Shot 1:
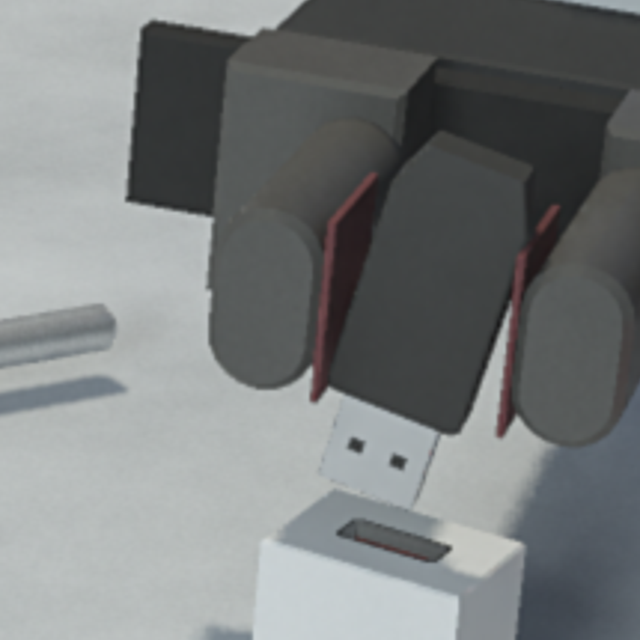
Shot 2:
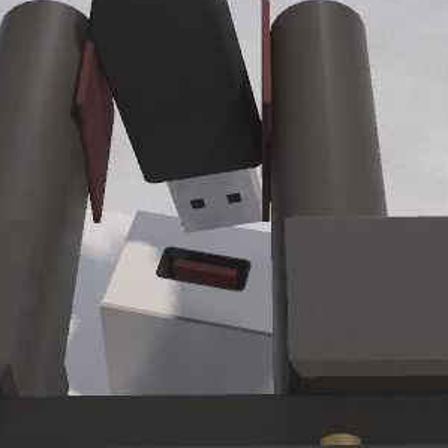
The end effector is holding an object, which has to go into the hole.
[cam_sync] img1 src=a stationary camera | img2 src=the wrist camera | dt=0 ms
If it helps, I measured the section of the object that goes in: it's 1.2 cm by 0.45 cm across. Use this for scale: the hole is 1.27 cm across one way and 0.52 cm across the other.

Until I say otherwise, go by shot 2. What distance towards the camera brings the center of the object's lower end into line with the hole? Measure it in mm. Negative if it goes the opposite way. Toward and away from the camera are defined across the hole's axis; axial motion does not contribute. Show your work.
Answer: Shot 2: tip at [225, 217], hole at [203, 268]
Shot 1: tip at [367, 486], hole at [394, 540]
Let g be the gap along the axis, d the offset away from shot 2's camera, and s the offset to the right in shot 2
s ≈ 3.3 mm
In shot 2 it looks 7.2 mm out along the axis: 0.63 g + 0.78 d - 0.01 s = 7.2
In shot 1 it looks 6.1 mm out along the axis: 0.91 g - 0.42 d + 0.07 s = 6.1
Solving: g = 7.8 mm, d = 3.0 mm
Answer: +3.0
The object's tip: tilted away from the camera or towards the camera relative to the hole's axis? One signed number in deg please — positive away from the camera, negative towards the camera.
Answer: -3
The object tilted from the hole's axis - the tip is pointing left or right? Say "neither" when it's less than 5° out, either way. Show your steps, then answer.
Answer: Tip at [225, 217]
30 mm back along its center line: [173, 59]
If it were straight, that would be at [223, 60]
The difference has a component of 50.2 px left
At about 7.71 px/mm, that's 50.2 / 7.71 = 6.5 mm
Its top leans asin(6.5 / 30) = 13° that way, so its tip points right
Answer: Right
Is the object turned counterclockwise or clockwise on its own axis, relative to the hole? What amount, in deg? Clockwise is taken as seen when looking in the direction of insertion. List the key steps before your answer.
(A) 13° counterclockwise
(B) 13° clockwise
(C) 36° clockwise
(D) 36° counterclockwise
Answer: Across its tip, its midline runs from [185, 223] to [265, 210]
Matched to the hole, that would run from [186, 216] to [264, 217]
So it's rolled about 13° counterclockwise
Answer: A
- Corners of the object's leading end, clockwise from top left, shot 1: [326, 459], [419, 496], [410, 513], [316, 475]
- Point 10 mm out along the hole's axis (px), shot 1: [402, 464]
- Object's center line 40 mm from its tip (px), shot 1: [468, 194]
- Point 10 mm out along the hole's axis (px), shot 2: [202, 223]
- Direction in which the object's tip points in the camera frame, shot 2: [0.20, 0.79, 0.58]
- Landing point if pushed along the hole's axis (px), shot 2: [225, 252]
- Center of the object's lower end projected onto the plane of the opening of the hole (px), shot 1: [362, 546]
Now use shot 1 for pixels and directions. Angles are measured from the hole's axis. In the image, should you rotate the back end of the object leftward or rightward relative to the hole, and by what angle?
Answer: Leftward, 12°
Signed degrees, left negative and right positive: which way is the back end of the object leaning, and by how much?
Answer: +12°
